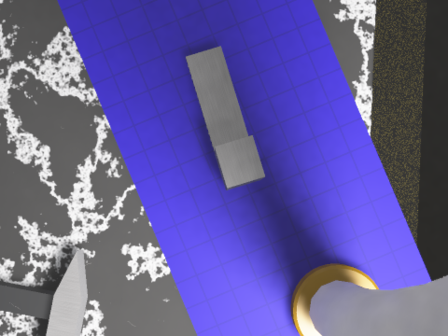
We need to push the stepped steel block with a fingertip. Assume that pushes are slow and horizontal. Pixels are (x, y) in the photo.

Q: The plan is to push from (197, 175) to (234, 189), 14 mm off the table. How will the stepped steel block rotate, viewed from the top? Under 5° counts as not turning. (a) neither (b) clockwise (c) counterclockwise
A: c
